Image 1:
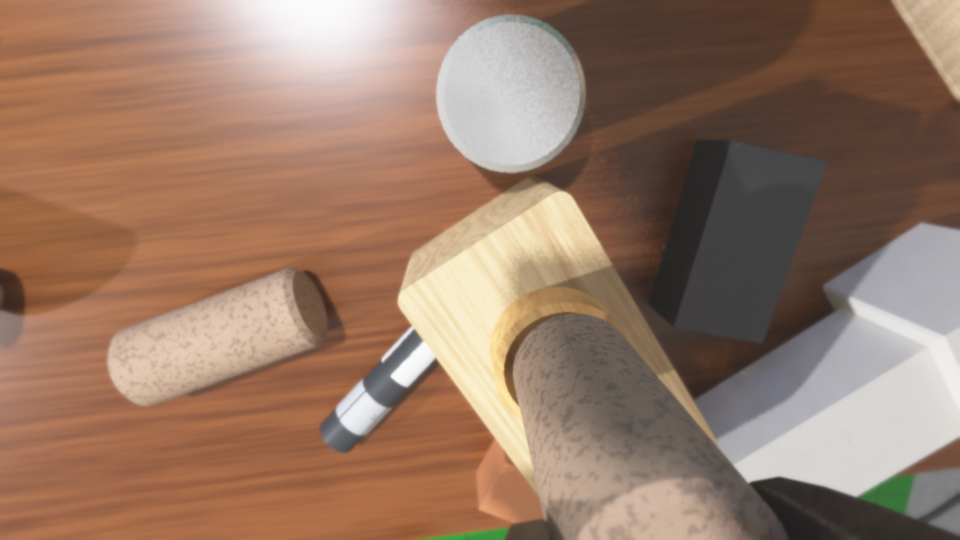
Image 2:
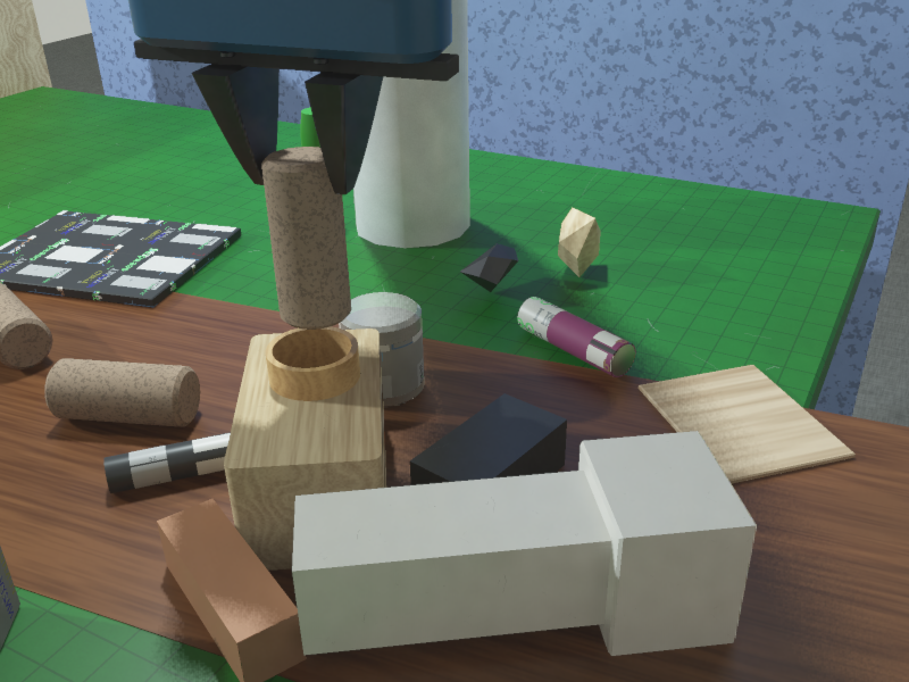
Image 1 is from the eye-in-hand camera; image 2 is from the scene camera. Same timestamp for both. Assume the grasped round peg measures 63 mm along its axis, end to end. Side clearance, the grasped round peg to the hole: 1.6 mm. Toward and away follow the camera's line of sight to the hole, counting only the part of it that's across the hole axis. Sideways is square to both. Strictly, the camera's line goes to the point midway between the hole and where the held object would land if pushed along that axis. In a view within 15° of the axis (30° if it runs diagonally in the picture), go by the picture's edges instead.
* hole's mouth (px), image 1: x=563, y=368
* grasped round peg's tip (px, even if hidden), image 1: x=571, y=367
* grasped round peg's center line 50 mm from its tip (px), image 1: x=645, y=517
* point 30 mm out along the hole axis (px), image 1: x=595, y=435
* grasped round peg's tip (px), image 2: x=316, y=316
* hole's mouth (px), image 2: x=311, y=347
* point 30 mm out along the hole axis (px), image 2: x=304, y=277
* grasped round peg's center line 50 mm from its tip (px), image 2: x=303, y=190
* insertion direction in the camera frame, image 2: [0.02, 0.87, 0.50]
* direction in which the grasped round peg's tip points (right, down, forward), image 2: [0.03, 0.89, 0.46]
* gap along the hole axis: 11.0 mm
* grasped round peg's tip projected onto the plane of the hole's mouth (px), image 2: x=318, y=340
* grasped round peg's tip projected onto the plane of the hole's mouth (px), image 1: x=561, y=348

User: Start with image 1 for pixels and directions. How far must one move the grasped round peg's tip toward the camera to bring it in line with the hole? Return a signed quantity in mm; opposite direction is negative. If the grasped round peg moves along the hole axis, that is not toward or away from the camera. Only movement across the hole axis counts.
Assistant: -5.4

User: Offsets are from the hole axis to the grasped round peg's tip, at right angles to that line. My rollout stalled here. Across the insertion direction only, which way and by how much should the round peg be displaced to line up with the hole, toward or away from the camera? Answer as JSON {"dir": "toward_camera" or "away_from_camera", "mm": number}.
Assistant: {"dir": "away_from_camera", "mm": 5.4}

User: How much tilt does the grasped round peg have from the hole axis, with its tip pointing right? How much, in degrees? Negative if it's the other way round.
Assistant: 0

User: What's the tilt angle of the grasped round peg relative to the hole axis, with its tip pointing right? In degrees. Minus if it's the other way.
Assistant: 0

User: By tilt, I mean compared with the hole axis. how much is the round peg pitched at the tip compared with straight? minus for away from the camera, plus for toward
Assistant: -2°

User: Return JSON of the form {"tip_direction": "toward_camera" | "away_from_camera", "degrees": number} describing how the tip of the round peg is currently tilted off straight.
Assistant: {"tip_direction": "away_from_camera", "degrees": 2}

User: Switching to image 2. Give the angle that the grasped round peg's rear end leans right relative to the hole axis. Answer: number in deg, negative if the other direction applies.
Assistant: 0
